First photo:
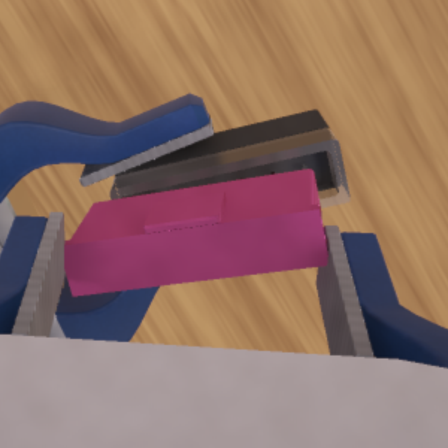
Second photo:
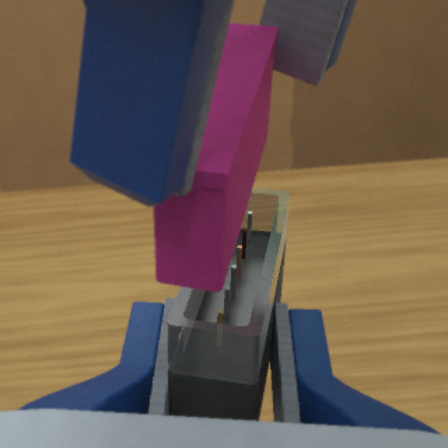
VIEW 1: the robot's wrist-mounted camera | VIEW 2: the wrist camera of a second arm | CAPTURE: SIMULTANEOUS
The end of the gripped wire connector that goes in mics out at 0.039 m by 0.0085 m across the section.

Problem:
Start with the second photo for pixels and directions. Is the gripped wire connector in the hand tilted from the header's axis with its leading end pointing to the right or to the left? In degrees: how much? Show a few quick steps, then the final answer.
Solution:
Leading end at [218, 200]
10 mm back along its center line: [220, 139]
If it were straight, that would be at [220, 134]
The difference has a component of 0.3 px to the right
At about 7.42 px/mm, that's 0.3 / 7.42 = 0.0 mm
Its rear end leans asin(0.0 / 10) = 0° that way
Answer: 0°
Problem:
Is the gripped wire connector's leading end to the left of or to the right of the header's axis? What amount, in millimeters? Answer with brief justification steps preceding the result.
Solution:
Leading end at [218, 200], header at [237, 248]
Gap along the axis ≈ 10.2 mm
Pushed straight in, it lands at [216, 260]
Its miss has a component of 20.1 px to the left
Scale that way ≈ 6.59 px/mm
Offset = 20.1 / 6.59 = 3.1 mm
Answer: left, 3.1 mm
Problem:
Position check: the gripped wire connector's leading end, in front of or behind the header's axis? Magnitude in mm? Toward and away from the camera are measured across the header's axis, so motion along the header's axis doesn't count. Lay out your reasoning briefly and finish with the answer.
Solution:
The second photo: leading end at [218, 200], header at [237, 248]
The first photo: leading end at [203, 208], header at [228, 196]
Let g be the gap along the axis, d the offset away from the second photo's camera, and s the offset to the right in the second photo
s ≈ -3.0 mm
In the second photo it looks 6.8 mm out along the axis: 0.86 g + 0.51 d + 0.01 s = 6.8
In the first photo it looks -4.5 mm across the axis (right is positive): 0.97 d + 0.26 s = -4.5
Solving: g = 10.2 mm, d = -3.8 mm
Answer: in front, 3.8 mm
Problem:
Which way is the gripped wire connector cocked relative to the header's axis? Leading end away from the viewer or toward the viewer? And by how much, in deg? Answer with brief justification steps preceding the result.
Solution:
If it were straight, the gripped wire connector would be seen about 63° from end-on
It's seen about 55° from end-on
Its rear end leans 63 - 55 = 8° toward the viewer, so its leading end points away from the viewer
Answer: away, 8°
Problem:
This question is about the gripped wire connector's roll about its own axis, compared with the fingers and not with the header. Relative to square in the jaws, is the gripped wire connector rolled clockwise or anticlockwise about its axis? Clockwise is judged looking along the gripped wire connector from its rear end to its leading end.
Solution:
anticlockwise
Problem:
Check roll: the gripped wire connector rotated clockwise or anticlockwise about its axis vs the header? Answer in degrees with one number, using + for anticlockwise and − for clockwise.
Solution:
-1
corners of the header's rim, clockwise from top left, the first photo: [119, 197], [330, 149], [339, 195], [132, 240]
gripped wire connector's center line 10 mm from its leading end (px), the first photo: [195, 233]
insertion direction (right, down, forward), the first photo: [0.09, -0.28, 0.96]
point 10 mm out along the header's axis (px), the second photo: [240, 189]
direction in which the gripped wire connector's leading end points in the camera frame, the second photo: [0.03, 0.77, 0.63]
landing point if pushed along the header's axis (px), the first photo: [202, 189]
